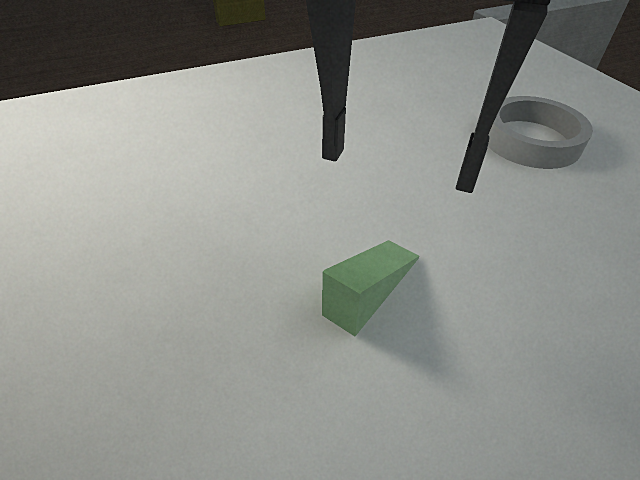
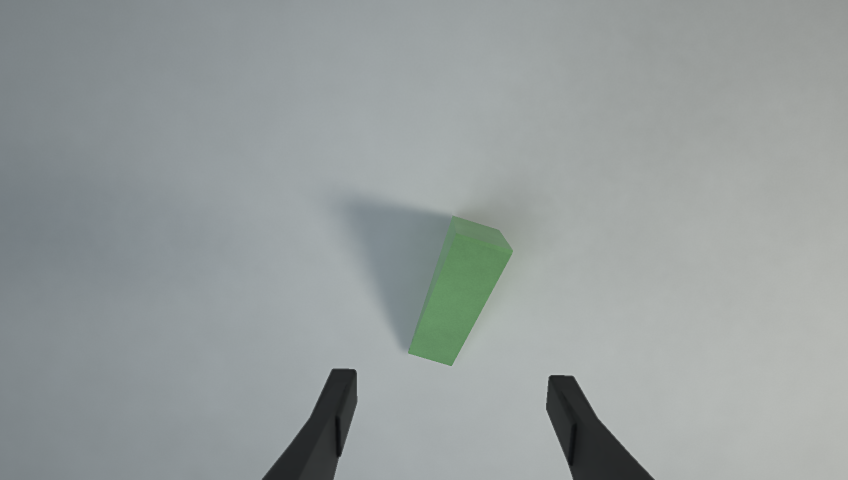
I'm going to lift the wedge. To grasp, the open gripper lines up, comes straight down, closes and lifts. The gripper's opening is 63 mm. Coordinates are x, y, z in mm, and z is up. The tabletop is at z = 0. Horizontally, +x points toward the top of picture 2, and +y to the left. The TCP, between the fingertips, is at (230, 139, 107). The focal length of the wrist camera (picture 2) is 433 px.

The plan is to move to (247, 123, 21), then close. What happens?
It's held firmly, and lifts cleanly.
